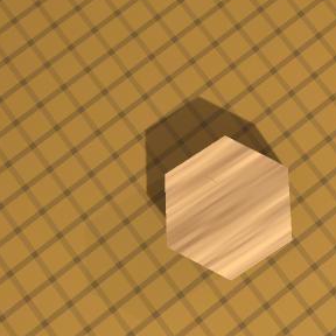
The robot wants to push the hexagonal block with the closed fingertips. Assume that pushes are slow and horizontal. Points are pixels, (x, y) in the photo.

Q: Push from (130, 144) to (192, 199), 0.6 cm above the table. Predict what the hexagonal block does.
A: It slides, and turns counterclockwise by about 10° (seen from above).
